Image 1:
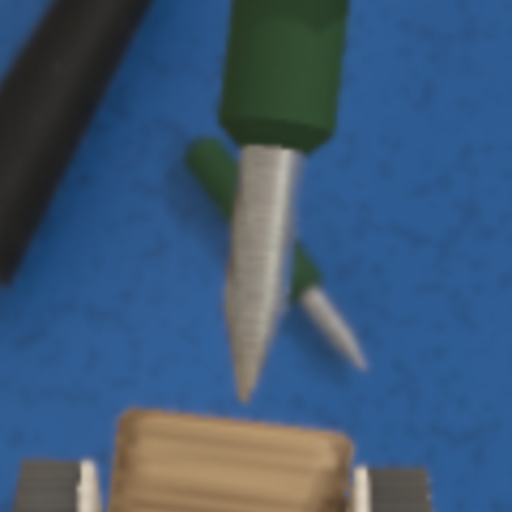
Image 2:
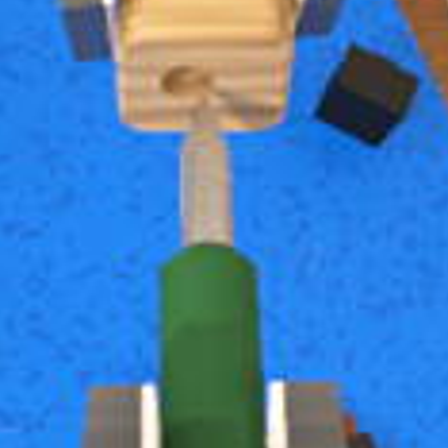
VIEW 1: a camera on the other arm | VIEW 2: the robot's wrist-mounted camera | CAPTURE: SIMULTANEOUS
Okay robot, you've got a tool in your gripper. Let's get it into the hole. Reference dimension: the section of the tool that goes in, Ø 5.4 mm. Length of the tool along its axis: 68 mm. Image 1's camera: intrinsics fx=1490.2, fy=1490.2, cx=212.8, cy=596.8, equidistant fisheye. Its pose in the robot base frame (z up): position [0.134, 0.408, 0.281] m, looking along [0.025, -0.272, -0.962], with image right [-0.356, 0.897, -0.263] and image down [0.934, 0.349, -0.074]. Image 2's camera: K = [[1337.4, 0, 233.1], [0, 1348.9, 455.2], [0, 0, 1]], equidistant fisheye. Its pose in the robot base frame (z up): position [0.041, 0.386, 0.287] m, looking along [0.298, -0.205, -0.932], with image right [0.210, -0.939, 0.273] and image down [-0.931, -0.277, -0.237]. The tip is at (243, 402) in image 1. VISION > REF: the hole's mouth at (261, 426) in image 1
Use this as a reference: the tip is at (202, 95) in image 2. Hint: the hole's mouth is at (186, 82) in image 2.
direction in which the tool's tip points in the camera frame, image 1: [-0.12, 0.98, 0.15]
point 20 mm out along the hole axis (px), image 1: (290, 196)
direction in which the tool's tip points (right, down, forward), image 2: [-0.04, -0.91, 0.42]
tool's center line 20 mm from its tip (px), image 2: (207, 245)
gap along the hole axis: 1.9 mm

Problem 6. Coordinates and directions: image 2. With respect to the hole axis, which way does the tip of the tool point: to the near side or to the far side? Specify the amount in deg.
far side, 4 degrees
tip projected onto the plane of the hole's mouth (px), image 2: (202, 81)
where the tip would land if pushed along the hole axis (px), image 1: (241, 423)

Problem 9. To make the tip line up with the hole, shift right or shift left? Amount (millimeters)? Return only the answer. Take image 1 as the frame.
right, 1.7 mm

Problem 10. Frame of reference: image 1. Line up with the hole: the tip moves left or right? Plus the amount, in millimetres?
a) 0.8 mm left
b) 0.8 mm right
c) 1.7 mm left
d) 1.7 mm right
d
